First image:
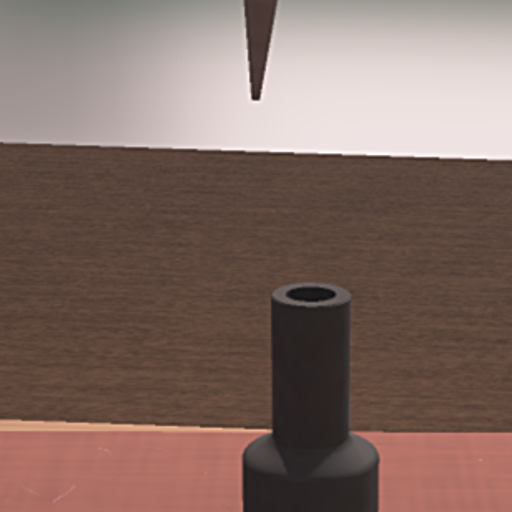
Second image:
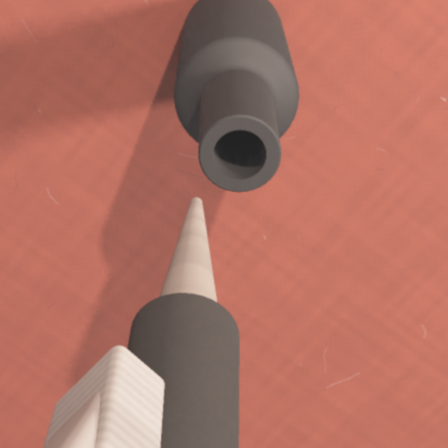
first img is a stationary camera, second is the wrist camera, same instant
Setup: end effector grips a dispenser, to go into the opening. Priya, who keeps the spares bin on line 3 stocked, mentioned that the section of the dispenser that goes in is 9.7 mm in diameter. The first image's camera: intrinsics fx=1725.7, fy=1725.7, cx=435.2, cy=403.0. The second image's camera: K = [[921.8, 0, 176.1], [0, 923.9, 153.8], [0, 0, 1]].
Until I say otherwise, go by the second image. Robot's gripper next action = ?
Tilt the dispenser's tail end 8 degrees toward the camera, pivoting on its tip. Shift the dispenser 8 mm right and 9 mm away from the camera. Then guide it straight in.
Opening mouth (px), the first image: x=310, y=294
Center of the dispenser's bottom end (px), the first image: x=255, y=99
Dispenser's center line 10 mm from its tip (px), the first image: x=258, y=52
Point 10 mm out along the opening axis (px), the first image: x=311, y=249
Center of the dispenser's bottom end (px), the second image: x=196, y=202
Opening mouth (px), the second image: x=239, y=154
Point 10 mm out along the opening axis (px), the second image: x=240, y=173
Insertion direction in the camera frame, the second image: [0.04, -0.37, 0.93]
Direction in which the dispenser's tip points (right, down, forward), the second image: [0.06, -0.49, 0.87]
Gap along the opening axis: 42 mm
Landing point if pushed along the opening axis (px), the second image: x=200, y=116
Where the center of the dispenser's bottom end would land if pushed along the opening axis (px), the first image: x=257, y=291
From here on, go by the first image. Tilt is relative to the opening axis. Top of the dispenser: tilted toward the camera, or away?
Toward
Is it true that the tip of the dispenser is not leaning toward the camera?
Yes
